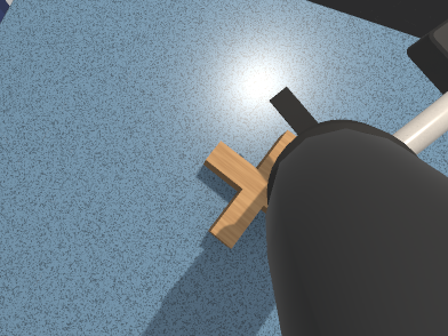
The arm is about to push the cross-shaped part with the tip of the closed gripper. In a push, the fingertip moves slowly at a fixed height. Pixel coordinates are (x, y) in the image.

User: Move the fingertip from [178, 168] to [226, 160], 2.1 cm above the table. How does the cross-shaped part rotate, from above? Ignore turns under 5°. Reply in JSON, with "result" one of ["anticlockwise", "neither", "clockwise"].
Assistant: {"result": "clockwise"}

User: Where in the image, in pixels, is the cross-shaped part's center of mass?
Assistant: [257, 188]

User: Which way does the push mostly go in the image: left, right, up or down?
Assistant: right
